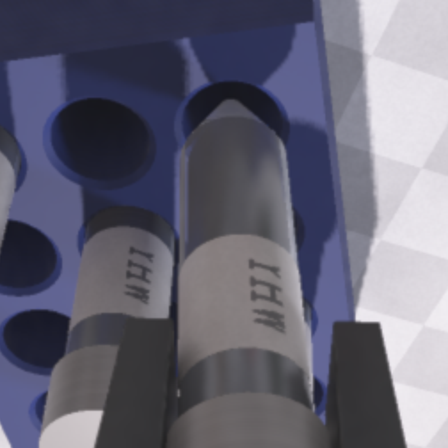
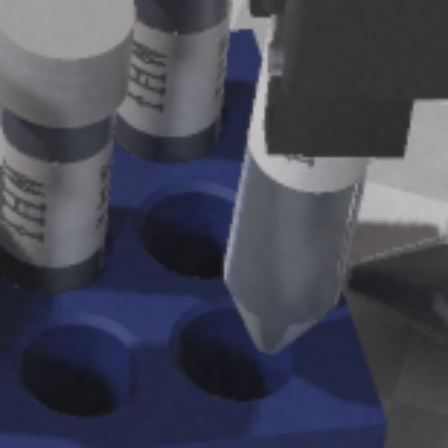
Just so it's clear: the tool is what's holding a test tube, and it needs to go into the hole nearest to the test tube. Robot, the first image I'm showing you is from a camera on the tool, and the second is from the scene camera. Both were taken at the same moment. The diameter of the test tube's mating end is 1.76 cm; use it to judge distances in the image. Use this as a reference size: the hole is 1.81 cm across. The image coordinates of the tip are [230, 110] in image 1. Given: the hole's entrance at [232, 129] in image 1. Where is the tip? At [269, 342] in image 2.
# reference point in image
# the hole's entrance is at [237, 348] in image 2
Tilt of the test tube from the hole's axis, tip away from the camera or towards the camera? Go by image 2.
away
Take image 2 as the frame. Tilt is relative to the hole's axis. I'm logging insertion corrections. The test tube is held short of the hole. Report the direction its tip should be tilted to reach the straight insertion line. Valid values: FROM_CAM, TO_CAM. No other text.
TO_CAM
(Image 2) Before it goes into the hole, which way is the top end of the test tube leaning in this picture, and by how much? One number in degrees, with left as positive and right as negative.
-3°
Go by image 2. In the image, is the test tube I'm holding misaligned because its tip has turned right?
No
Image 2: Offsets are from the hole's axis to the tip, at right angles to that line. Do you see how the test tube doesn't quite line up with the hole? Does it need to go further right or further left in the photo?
It needs to go further left.
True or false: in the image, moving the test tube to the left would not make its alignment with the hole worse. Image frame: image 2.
True
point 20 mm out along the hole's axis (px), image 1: [228, 199]
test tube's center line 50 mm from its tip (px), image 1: [239, 299]
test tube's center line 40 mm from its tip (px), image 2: [304, 172]
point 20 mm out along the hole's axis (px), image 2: [247, 260]
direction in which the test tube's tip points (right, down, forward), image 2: [-0.01, 0.76, 0.65]
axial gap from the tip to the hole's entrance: 1.3 mm
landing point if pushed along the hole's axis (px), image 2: [268, 348]
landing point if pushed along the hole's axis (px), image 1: [230, 106]
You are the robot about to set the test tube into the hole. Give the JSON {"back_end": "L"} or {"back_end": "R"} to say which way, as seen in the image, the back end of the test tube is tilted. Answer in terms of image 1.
{"back_end": "R"}
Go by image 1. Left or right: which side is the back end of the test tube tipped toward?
Right
